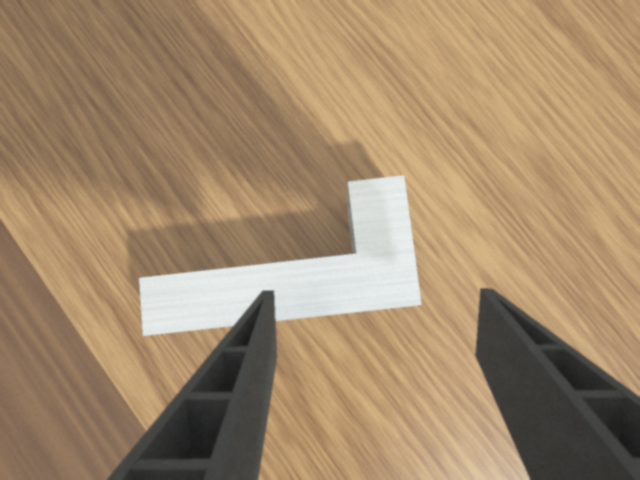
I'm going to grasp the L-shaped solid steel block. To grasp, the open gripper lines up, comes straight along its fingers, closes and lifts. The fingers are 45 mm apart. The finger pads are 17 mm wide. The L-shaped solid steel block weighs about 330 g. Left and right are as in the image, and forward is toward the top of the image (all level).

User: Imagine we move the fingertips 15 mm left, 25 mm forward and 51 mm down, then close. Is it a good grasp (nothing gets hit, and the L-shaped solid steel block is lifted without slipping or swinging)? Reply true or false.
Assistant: false

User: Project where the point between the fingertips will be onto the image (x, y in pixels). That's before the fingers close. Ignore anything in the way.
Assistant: [314, 241]

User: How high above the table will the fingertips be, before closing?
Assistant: 10 mm

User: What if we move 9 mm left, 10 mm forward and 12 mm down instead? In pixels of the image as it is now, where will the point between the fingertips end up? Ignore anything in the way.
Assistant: [336, 283]

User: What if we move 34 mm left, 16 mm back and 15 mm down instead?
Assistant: [233, 386]

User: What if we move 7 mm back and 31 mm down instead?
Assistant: [367, 345]

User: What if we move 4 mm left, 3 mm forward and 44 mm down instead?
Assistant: [349, 312]

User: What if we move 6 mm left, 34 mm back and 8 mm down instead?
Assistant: [350, 473]

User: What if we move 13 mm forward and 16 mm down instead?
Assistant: [370, 270]
